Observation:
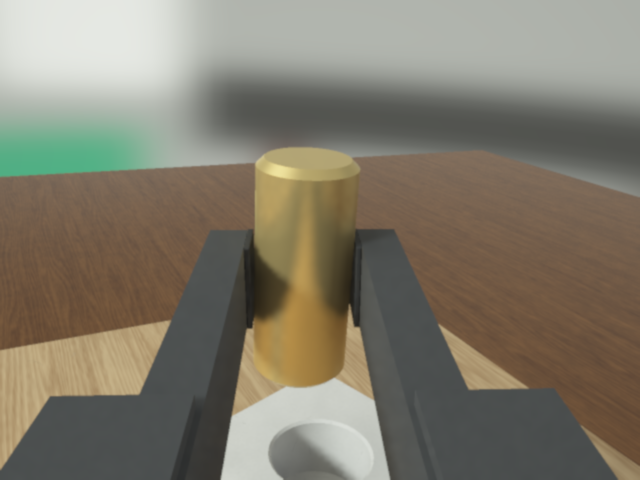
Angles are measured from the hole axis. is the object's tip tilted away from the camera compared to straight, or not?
yes
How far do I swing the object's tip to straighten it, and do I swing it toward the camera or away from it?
1.8°, toward the camera
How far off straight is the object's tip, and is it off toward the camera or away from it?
1.8°, away from the camera
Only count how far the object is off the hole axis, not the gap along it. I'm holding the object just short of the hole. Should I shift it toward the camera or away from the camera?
I should shift it toward the camera.
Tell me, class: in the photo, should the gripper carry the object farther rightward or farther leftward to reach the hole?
It should carry it farther rightward.
